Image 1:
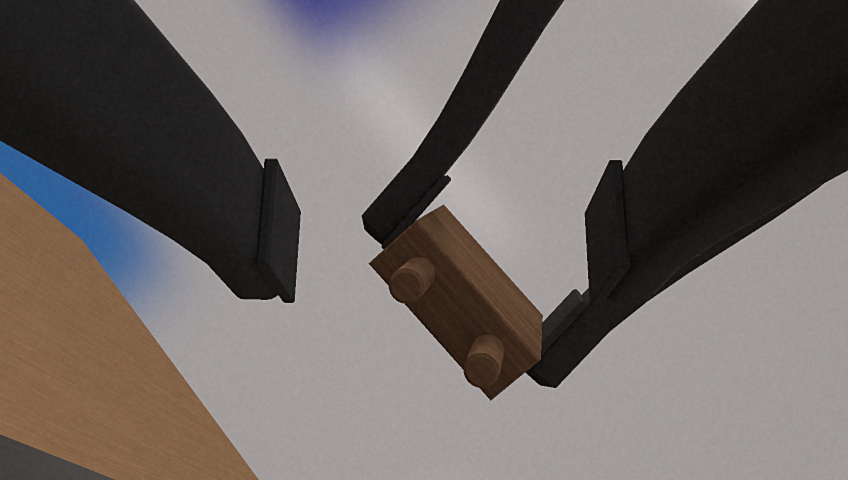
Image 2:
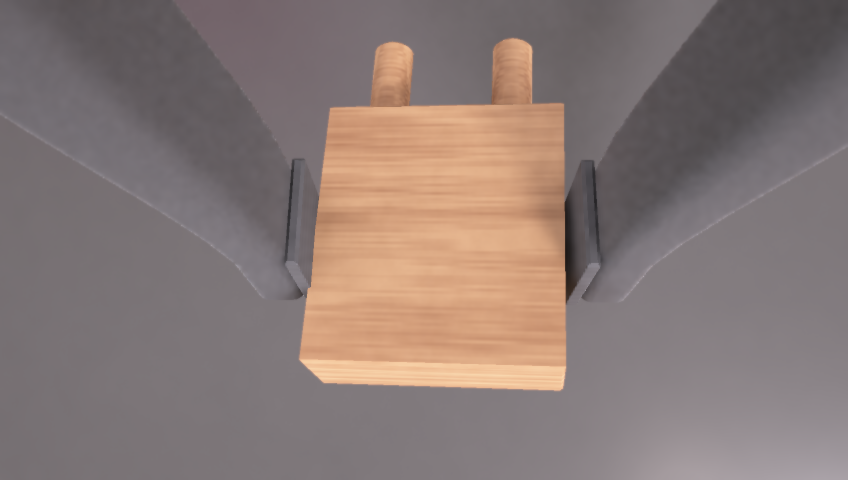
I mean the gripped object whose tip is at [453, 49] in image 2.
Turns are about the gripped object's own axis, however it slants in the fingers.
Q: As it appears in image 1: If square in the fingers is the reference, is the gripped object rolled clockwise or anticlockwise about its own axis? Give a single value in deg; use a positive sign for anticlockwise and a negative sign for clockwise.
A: -6
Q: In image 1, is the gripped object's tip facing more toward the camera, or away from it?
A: toward
